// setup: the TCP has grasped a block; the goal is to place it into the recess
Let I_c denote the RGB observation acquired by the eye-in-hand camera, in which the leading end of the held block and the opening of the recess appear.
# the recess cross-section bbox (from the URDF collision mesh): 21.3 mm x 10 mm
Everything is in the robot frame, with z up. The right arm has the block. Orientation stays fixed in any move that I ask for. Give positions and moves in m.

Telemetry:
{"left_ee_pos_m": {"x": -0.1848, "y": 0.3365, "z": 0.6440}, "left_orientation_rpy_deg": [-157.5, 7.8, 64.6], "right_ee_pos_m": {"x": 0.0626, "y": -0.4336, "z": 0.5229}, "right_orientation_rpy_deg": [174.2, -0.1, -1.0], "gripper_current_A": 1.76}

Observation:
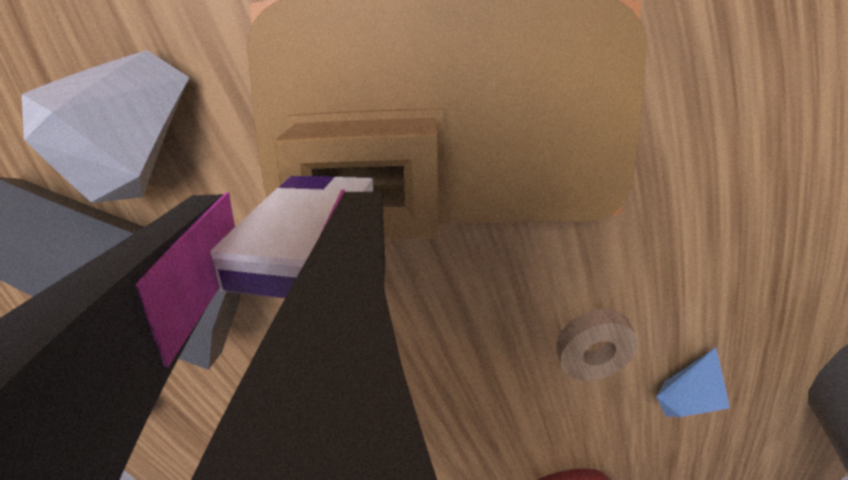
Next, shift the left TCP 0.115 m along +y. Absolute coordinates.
{"x": -0.1848, "y": 0.4515, "z": 0.6440}

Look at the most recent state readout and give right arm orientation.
[174.2, -0.1, -1.0]
